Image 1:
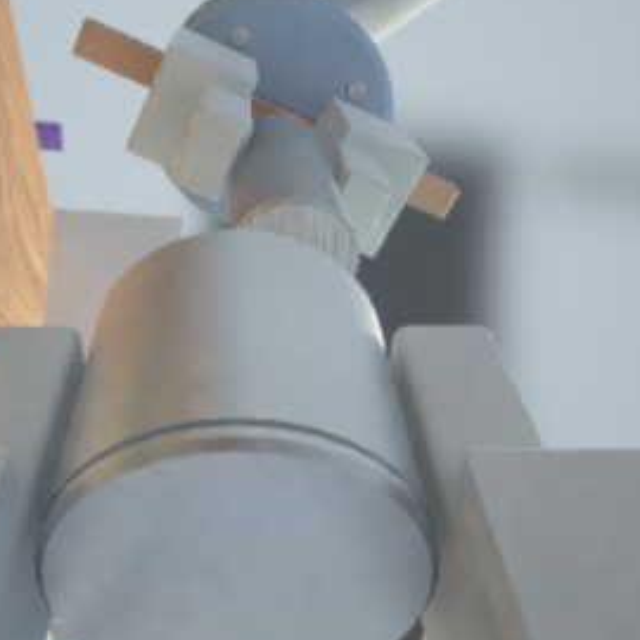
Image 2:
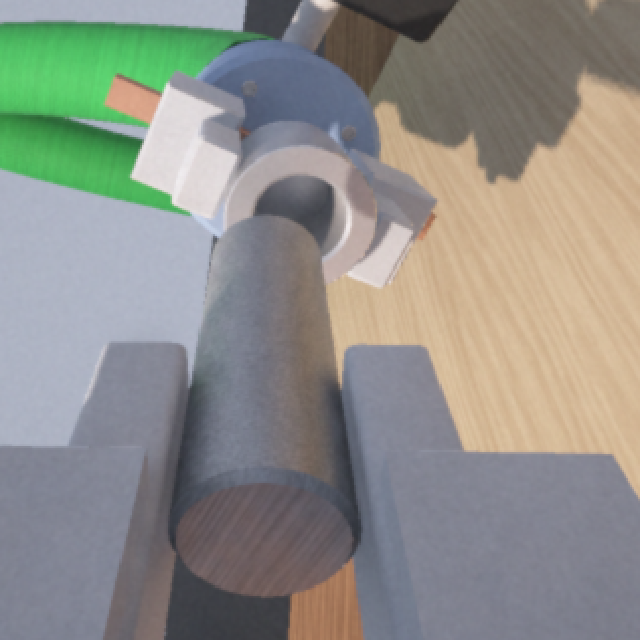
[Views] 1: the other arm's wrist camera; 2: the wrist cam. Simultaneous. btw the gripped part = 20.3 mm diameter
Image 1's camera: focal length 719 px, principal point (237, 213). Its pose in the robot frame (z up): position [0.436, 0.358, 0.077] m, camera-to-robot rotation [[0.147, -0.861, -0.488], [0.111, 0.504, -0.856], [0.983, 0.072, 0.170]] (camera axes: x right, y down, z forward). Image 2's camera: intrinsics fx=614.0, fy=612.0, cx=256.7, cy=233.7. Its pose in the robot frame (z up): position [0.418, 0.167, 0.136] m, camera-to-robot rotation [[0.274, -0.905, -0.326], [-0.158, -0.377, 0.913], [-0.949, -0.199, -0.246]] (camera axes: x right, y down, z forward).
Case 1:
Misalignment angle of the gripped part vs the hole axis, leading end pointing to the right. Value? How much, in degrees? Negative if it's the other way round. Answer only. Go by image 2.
6

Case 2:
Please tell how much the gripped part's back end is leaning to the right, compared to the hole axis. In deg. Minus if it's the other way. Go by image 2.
-6

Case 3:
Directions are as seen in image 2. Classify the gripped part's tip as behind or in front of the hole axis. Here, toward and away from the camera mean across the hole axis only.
In front

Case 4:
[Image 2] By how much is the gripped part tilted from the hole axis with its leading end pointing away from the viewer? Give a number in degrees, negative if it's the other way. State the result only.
-7

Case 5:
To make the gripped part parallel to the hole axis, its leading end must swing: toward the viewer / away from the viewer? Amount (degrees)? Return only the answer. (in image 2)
Away, 7 deg
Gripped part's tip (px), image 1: (294, 260)
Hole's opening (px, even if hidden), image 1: (237, 349)
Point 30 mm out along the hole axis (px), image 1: (237, 224)
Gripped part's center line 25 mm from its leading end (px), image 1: (284, 203)
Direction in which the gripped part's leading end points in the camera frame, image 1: [-0.01, 0.36, -0.93]
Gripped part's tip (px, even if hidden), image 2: (266, 261)
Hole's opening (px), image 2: (300, 221)
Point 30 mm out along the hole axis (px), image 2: (320, 278)
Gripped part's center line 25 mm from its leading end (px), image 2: (265, 347)
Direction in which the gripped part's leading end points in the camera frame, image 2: [0.02, -0.47, 0.88]
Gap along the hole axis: 24.2 mm
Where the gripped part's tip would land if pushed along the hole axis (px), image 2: (259, 218)
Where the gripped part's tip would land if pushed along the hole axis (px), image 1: (307, 367)

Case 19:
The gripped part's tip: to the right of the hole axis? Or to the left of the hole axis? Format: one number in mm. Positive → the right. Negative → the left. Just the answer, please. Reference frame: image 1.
8.5

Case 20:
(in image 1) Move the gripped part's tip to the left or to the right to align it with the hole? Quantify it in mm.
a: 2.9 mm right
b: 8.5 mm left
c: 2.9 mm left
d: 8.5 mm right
b
